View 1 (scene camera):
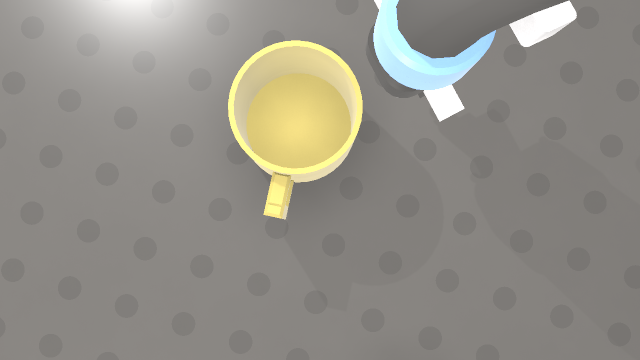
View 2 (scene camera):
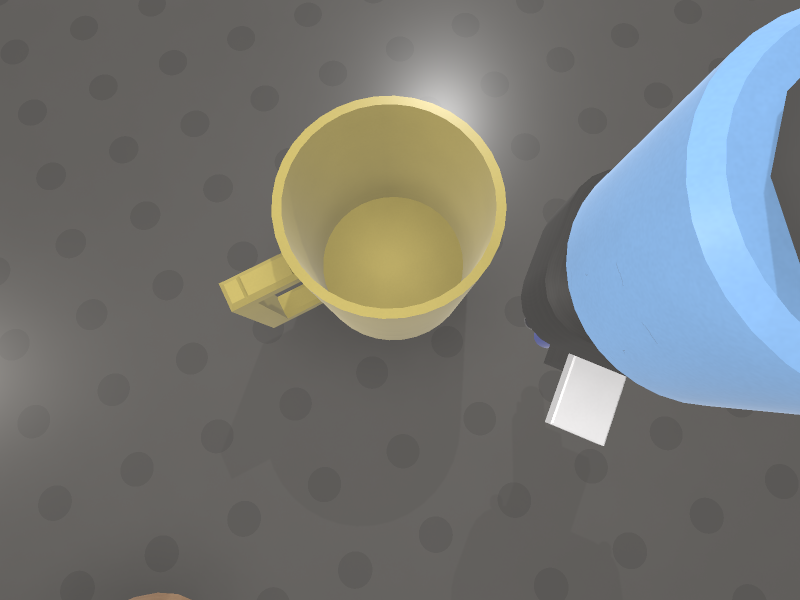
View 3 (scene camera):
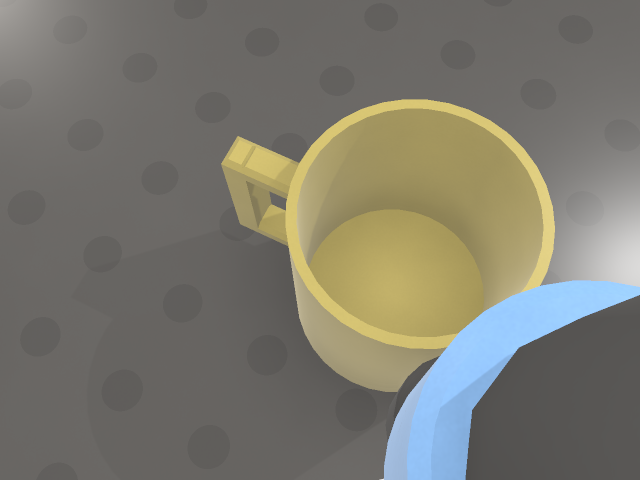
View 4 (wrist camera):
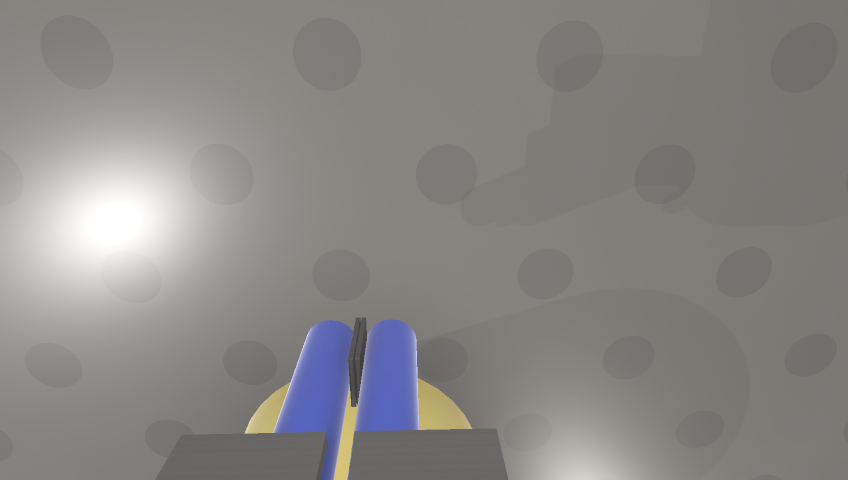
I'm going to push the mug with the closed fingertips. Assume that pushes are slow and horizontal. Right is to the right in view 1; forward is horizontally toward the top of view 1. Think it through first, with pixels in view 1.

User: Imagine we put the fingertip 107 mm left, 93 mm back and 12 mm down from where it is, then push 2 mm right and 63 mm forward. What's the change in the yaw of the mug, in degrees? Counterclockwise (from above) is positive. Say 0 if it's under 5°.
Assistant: Center of mass: (295, 127)
Path: (249, 210) to (253, 119)
Looking along the push, its line passes 30 mm left of the center of mass.
Pushing on the left turns it clockwise.
Answer: -24
